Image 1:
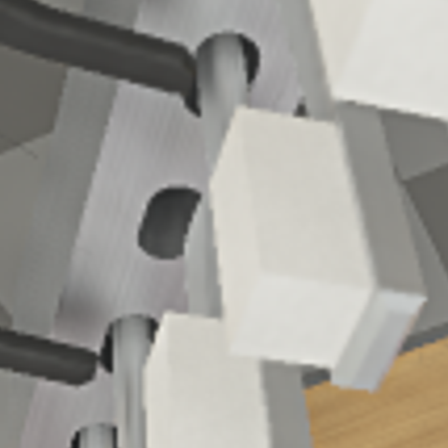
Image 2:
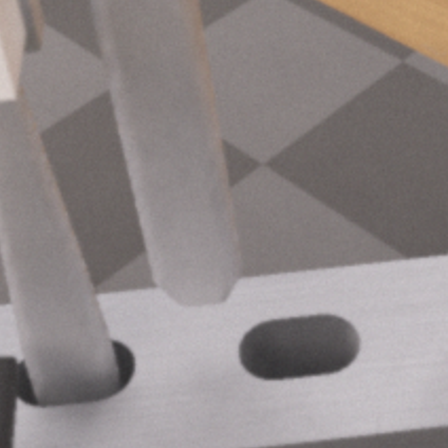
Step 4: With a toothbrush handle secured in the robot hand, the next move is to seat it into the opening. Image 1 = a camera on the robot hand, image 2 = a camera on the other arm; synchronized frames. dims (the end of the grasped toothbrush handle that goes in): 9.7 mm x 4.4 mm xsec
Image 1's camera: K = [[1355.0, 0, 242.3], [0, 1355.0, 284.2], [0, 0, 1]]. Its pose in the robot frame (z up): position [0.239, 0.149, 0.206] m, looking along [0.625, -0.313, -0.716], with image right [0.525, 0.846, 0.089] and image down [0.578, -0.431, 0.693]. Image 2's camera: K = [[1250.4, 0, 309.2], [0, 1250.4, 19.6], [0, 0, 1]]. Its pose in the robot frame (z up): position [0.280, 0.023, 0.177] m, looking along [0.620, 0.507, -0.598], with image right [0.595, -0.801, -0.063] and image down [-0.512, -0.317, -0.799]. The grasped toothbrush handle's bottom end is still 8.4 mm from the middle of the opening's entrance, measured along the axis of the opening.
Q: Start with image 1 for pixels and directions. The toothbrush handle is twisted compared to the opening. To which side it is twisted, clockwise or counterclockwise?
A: Clockwise
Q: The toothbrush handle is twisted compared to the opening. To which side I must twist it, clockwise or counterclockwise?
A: Counterclockwise
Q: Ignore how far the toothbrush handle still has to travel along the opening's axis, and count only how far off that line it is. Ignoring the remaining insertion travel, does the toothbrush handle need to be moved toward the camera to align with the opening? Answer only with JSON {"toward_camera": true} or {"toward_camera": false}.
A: {"toward_camera": false}
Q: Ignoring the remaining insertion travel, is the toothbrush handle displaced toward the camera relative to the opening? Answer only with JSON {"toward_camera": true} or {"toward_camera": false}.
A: {"toward_camera": true}
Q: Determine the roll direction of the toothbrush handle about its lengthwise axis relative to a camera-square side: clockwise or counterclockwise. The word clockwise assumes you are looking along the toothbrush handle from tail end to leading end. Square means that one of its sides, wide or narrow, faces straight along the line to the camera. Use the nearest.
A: clockwise
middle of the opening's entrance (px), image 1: (172, 223)
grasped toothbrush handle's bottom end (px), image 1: (205, 211)
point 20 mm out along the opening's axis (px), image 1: (179, 324)
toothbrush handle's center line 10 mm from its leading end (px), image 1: (210, 262)
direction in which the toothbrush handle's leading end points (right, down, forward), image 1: [-0.08, -0.68, 0.73]
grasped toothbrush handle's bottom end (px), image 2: (202, 296)
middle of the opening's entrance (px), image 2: (299, 346)
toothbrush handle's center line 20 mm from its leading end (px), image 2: (177, 166)
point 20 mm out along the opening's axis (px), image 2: (286, 223)
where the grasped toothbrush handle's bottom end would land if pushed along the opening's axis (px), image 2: (211, 345)
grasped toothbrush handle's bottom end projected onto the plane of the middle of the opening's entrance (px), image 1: (201, 171)
